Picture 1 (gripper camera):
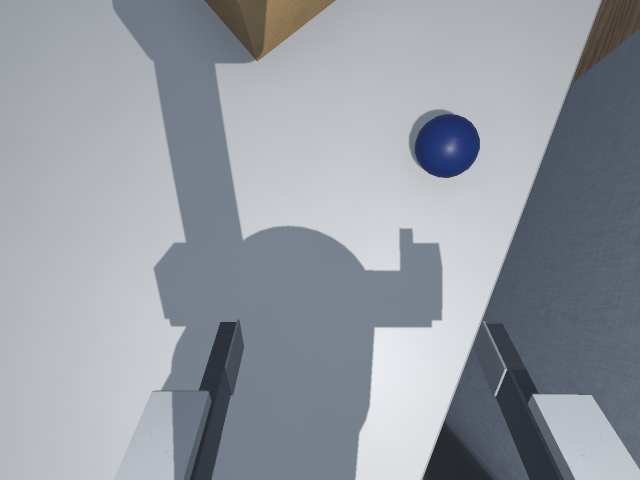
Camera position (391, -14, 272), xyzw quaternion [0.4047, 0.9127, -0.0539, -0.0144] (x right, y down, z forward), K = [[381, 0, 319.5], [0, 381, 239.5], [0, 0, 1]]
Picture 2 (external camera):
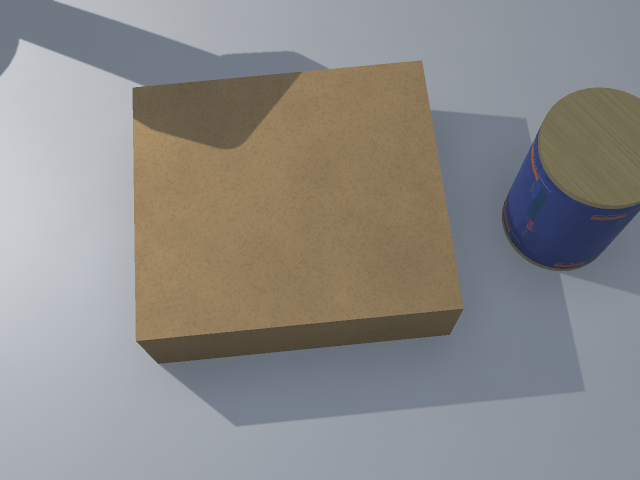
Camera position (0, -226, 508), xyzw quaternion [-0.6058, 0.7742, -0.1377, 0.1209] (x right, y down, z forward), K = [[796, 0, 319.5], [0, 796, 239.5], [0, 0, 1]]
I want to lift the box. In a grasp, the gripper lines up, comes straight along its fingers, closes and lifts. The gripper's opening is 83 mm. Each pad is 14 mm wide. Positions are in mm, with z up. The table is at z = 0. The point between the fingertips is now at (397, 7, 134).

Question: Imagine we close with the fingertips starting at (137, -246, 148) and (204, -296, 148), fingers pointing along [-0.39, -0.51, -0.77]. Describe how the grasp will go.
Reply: The fingers miss it, and close on air.
